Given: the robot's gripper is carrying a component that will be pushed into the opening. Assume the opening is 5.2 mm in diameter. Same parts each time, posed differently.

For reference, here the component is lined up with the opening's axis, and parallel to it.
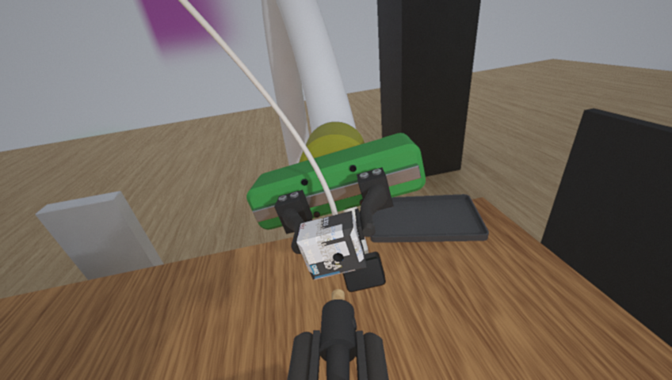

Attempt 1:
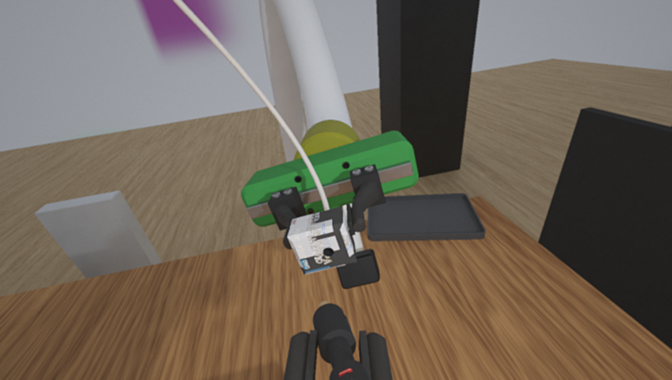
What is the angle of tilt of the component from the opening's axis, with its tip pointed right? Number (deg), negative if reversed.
-11

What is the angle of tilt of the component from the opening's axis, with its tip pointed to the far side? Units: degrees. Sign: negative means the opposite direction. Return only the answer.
17
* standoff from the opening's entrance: 26.0 mm

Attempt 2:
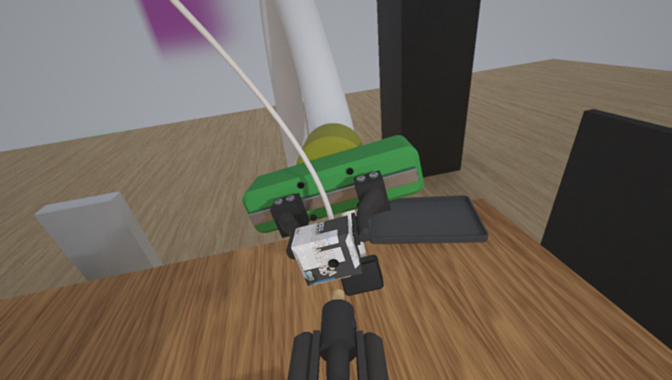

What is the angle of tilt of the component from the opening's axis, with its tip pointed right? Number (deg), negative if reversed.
0

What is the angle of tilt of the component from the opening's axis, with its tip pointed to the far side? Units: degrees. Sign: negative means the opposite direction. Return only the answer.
0
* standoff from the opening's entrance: 19.7 mm

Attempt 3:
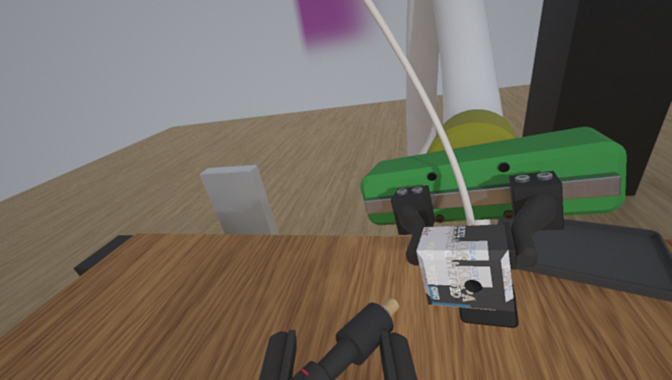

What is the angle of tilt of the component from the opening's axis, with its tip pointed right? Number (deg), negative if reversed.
19

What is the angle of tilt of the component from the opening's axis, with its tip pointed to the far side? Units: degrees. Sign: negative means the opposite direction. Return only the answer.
-1
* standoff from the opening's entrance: 2.9 mm
